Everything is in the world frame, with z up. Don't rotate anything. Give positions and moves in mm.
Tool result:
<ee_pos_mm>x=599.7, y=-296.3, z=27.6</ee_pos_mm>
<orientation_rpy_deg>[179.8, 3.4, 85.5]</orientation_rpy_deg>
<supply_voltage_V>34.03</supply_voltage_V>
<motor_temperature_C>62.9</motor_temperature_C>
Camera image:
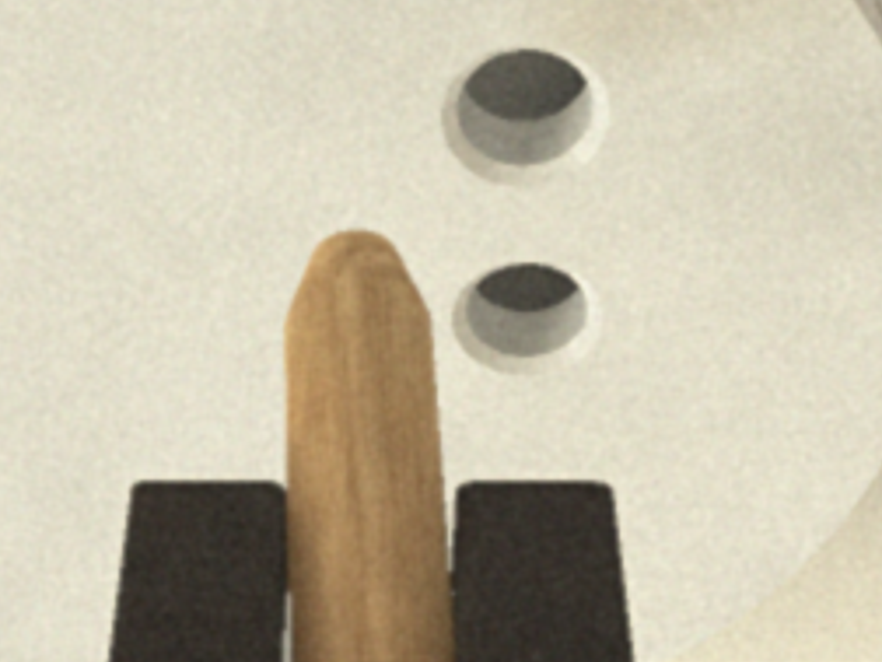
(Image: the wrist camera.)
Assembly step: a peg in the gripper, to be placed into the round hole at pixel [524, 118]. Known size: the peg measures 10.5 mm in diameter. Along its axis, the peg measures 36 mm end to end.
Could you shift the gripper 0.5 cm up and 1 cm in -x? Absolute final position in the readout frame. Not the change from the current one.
x=589.7, y=-296.3, z=32.6
